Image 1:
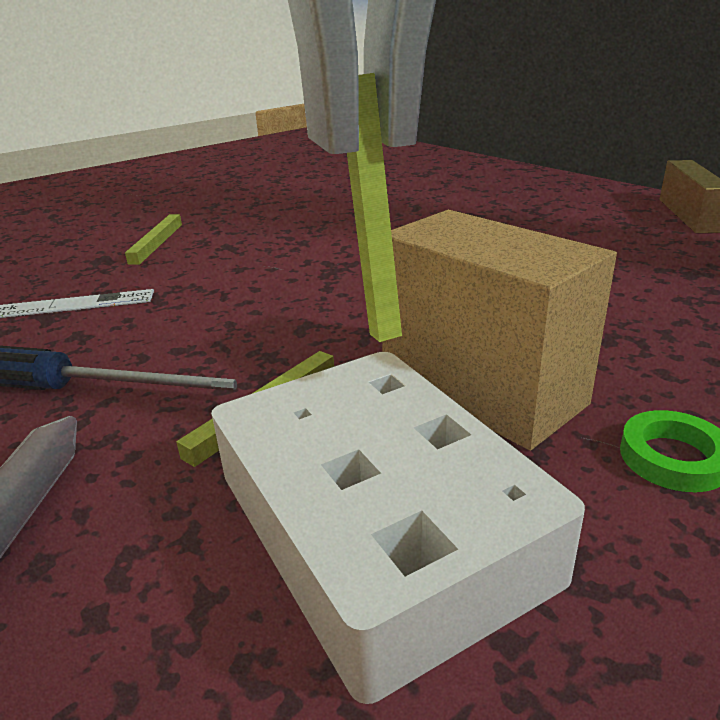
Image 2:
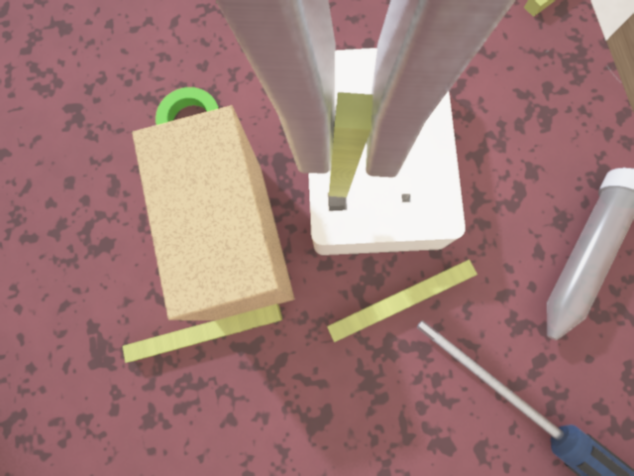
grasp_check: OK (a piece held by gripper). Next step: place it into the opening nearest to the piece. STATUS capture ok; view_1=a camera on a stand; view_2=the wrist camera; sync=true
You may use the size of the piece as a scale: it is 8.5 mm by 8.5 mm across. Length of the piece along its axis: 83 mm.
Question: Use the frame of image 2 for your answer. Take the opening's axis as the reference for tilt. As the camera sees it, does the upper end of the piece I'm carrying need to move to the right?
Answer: No
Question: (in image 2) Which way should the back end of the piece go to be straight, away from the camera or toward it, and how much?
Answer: Away from the camera, 7 degrees.
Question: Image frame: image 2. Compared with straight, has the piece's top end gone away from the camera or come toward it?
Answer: Toward
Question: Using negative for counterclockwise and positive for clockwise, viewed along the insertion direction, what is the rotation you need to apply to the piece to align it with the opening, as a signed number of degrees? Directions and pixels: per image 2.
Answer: -7°
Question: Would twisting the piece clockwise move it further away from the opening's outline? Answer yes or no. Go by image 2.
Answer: Yes
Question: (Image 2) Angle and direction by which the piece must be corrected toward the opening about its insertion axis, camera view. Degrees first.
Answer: 7° counterclockwise
